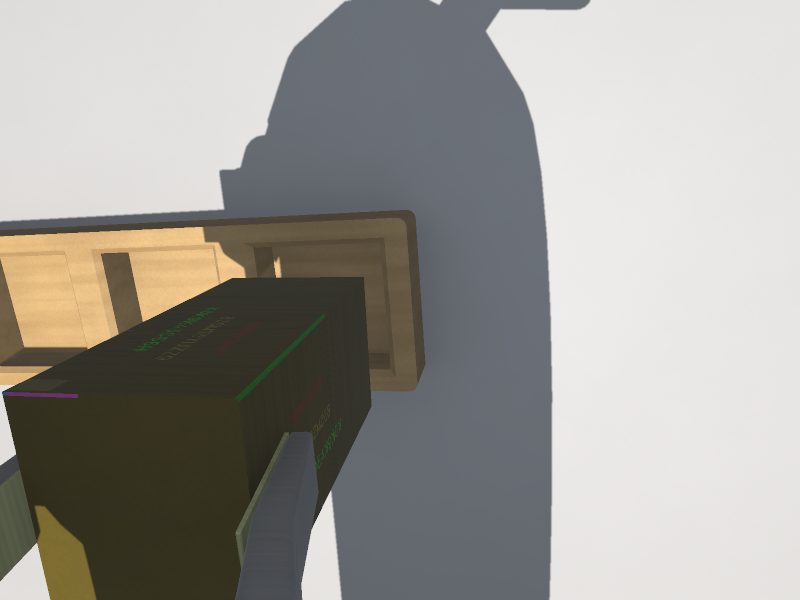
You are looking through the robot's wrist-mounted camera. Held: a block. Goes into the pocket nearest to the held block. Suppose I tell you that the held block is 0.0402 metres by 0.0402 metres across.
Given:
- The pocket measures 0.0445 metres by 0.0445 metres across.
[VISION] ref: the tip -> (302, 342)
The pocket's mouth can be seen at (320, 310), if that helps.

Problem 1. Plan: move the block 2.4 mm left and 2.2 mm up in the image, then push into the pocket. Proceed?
Yes. It's already straight, so go ahead.
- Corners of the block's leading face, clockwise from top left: (232, 277), (363, 276), (371, 406), (247, 402)
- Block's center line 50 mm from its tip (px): (228, 416)
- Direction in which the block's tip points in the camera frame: [0.16, -0.25, 0.95]
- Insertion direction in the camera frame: [0.19, -0.29, 0.94]
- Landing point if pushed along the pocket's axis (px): (327, 317)
